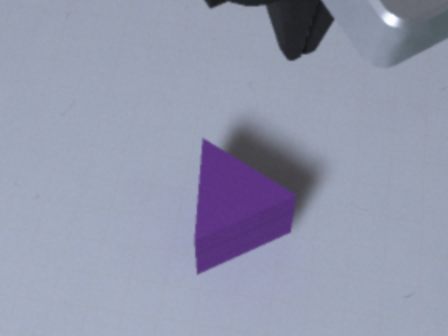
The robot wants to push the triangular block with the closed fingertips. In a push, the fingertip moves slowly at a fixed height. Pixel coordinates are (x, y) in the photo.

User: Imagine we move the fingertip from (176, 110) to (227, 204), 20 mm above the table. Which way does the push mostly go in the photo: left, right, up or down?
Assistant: down

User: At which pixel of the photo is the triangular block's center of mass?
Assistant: (230, 209)

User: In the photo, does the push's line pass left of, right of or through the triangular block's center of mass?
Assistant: Through it

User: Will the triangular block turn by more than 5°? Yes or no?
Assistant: No
